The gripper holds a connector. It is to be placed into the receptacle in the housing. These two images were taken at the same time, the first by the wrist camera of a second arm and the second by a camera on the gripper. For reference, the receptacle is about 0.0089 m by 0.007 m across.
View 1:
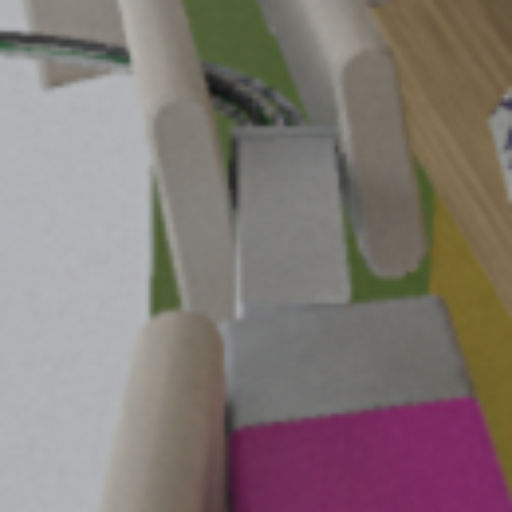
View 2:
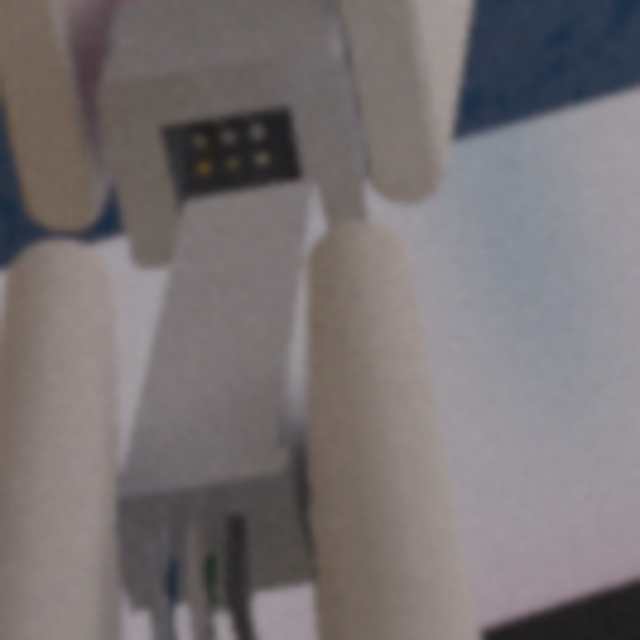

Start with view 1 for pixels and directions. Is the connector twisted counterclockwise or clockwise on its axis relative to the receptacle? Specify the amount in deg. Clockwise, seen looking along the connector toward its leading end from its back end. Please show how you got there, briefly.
Across its leading end, its midline runs from (237, 341) to (349, 337)
Matched to the receptacle, that would run from (237, 343) to (349, 334)
So it's rolled about 3° counterclockwise
Answer: 3° counterclockwise
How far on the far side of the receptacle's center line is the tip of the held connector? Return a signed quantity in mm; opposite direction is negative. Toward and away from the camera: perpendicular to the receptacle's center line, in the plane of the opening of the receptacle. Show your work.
View 1: leading end at (293, 339), receptacle at (334, 396)
View 2: leading end at (261, 231), receptacle at (233, 161)
Let g be the gap along the axis, d the offset away from view 1's camera, and s the offset to the right in view 1
s ≈ -2.1 mm
In view 1 it looks 4.8 mm out along the axis: 0.57 g - 0.82 d - 0.01 s = 4.8
In view 2 it looks 4.3 mm out along the axis: 0.51 g + 0.86 d + 0.07 s = 4.3
Solving: g = 8.5 mm, d = 0.1 mm
Answer: +0.1
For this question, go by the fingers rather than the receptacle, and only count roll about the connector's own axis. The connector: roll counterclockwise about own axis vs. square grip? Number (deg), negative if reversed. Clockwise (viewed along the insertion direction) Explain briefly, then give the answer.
Across its leading end, its midline runs from (237, 341) to (349, 337)
Square in the fingers, that would run from (238, 351) to (348, 327)
So it's rolled about 12° counterclockwise
Answer: +12
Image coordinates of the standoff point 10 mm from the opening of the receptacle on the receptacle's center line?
(318, 320)
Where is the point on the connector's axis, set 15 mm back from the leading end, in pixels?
(288, 237)
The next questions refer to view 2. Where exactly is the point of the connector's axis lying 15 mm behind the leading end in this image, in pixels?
(236, 378)
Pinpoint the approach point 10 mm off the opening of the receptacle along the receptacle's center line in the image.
(227, 244)
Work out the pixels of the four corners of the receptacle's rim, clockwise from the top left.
(159, 126), (290, 105), (307, 195), (178, 216)
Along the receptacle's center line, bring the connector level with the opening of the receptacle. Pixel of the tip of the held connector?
(264, 161)
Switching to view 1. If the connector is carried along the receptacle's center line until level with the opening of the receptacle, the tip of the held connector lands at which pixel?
(305, 405)
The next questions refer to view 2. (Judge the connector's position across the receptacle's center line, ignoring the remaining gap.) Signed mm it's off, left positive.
-2.1 mm
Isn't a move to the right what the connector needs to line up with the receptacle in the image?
No
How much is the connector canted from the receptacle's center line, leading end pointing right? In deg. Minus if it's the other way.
+4
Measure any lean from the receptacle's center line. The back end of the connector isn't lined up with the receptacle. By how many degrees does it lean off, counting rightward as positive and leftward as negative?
-4°
